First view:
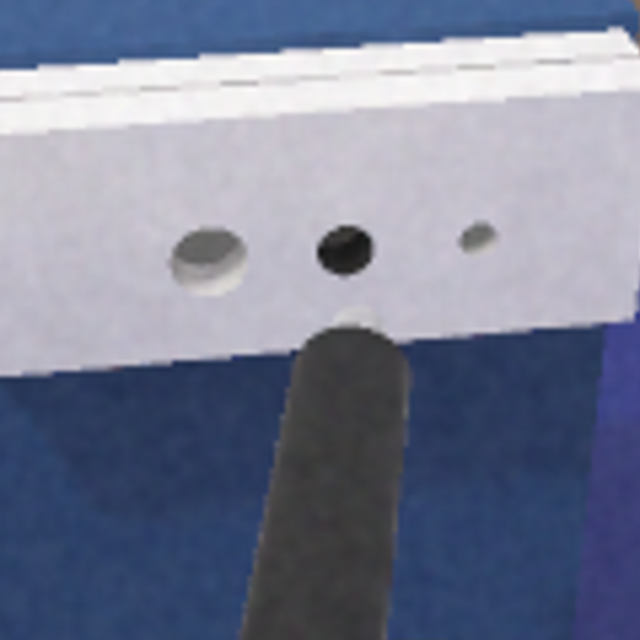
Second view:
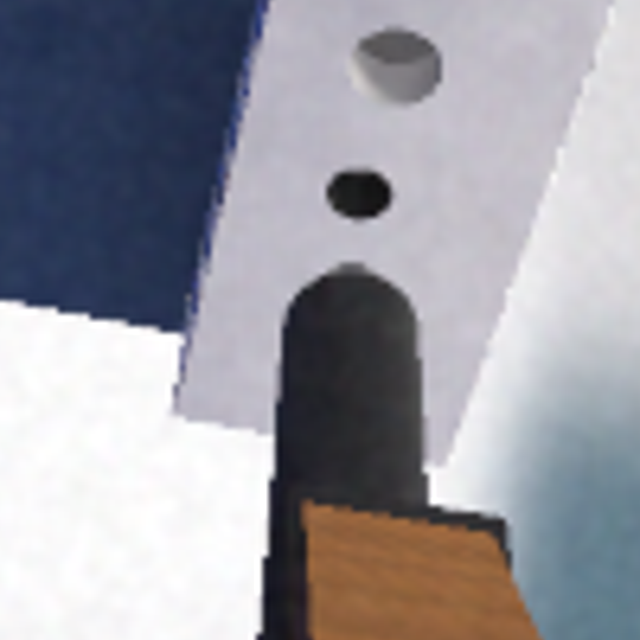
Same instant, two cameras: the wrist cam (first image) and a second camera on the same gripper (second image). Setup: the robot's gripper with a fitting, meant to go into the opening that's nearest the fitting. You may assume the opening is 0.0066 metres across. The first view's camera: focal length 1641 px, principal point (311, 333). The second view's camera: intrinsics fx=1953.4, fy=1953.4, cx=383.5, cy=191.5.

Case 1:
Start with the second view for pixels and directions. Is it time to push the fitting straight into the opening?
No. Tilt the fitting's tail end 15° away from the camera, pivoting on its tip. Move the fitting 1.5 mm away from the camera. Then push it straight in.
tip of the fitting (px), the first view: (358, 328)
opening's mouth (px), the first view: (345, 251)
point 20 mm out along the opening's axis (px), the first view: (377, 341)
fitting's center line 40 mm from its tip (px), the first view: (322, 573)
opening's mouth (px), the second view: (359, 194)
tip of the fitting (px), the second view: (351, 288)
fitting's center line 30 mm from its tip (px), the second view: (349, 453)
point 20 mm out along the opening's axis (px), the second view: (351, 326)
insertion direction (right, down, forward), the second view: [0.03, -0.62, 0.78]
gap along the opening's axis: 16.3 mm
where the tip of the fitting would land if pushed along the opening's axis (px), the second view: (358, 183)
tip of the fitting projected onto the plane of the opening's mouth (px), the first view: (334, 255)

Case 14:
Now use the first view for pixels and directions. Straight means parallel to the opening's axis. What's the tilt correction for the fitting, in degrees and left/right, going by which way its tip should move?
15° left

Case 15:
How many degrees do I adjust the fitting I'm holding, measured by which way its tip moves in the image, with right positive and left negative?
-15°

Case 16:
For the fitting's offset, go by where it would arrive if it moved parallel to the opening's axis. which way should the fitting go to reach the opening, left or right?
right

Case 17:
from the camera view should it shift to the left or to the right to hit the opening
to the right
